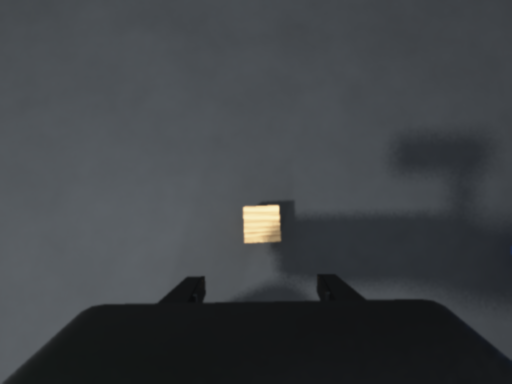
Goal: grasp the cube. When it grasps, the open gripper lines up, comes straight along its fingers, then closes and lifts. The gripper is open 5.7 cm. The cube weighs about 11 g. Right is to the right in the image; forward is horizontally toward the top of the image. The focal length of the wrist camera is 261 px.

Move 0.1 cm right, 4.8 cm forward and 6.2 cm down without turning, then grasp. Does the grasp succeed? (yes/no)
yes

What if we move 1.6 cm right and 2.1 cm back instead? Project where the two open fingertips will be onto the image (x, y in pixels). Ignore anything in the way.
(236, 329) and (351, 327)

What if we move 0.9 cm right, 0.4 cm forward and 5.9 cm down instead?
(233, 267) and (311, 265)
